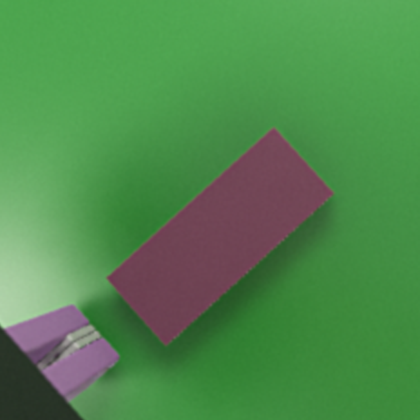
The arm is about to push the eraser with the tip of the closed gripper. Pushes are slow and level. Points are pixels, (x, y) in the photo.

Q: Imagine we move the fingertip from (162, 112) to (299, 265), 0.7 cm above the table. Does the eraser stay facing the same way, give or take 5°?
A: No.
